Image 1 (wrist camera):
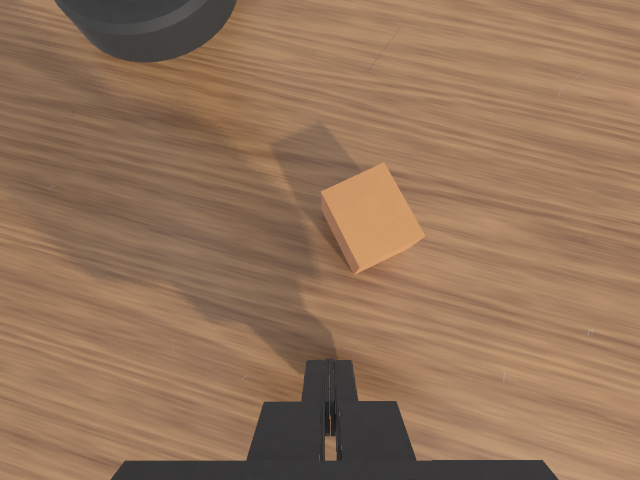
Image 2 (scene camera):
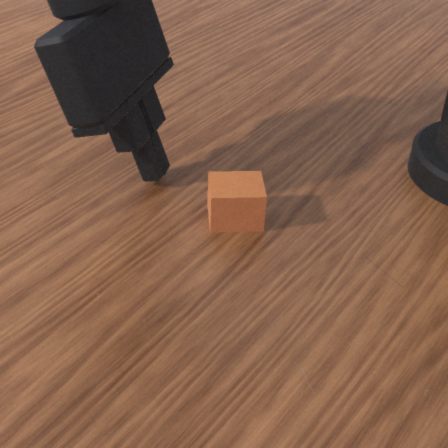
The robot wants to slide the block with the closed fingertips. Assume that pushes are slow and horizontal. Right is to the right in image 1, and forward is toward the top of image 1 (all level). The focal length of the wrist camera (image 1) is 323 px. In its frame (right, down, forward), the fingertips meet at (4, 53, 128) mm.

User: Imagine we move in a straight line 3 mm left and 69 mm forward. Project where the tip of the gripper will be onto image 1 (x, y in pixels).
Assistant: (322, 205)

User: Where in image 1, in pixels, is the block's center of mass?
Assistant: (368, 222)

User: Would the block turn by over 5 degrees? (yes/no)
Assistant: yes
